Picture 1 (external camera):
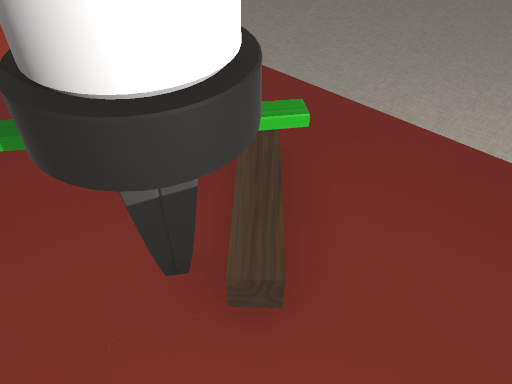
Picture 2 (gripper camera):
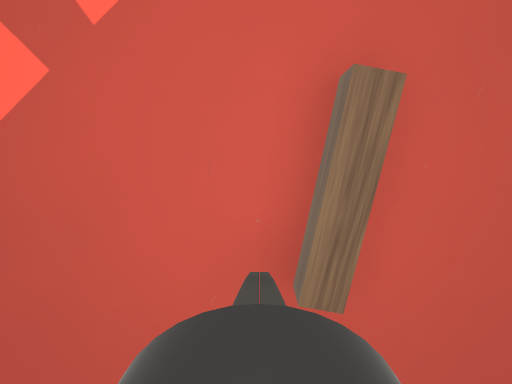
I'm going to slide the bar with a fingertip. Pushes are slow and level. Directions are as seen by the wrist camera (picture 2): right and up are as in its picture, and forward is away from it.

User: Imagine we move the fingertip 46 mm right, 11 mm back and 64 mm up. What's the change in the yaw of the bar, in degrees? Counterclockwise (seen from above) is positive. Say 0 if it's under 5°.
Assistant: 0

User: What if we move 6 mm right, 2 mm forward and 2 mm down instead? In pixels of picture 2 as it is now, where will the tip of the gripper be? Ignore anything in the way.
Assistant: (268, 277)

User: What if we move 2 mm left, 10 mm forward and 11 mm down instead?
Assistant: (256, 284)
